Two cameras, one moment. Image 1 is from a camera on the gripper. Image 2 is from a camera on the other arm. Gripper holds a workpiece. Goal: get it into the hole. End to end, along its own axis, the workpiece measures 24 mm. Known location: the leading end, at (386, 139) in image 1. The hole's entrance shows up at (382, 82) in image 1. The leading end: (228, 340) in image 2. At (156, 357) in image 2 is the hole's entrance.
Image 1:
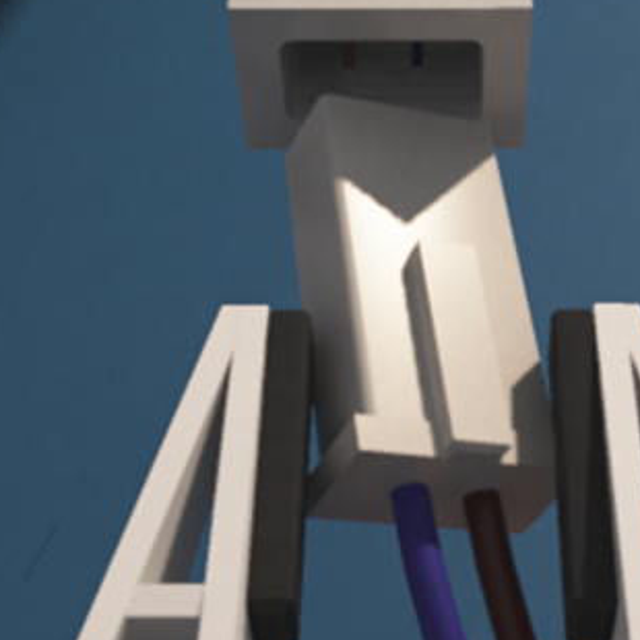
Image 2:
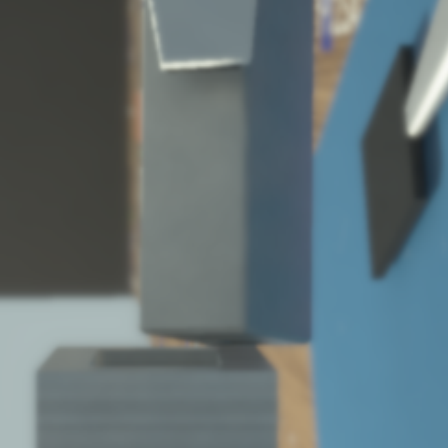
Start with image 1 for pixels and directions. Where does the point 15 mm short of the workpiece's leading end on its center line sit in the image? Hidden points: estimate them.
(420, 345)
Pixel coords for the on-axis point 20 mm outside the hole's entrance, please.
(376, 366)
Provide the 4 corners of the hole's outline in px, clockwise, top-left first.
(277, 40), (484, 39), (482, 121), (286, 122)
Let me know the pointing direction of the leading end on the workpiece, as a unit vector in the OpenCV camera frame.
[-0.15, -0.75, 0.64]
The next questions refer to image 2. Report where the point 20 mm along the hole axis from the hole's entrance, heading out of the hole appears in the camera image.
(156, 7)
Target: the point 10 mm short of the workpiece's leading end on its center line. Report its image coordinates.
(230, 169)
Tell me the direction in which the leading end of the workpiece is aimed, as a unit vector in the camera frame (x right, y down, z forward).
[-0.01, 1.00, -0.04]
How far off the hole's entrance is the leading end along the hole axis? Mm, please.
1 mm
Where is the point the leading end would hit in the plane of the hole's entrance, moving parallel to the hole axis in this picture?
(228, 357)
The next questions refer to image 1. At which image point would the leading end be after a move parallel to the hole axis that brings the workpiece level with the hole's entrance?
(386, 127)
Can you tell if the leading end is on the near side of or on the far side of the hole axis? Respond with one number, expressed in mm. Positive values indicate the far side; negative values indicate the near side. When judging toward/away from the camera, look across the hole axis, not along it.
4
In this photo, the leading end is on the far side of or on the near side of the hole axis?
Far side
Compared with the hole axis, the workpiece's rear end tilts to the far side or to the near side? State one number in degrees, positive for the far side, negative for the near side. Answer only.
0
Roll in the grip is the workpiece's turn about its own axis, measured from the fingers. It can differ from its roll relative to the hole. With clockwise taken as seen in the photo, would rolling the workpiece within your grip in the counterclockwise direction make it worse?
No
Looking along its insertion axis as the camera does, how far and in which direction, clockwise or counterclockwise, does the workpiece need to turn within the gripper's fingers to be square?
It needs to turn 25° counterclockwise in the fingers.
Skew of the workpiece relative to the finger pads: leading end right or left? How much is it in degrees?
8° left
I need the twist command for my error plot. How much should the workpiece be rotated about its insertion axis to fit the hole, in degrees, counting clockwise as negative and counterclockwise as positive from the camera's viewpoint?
25°
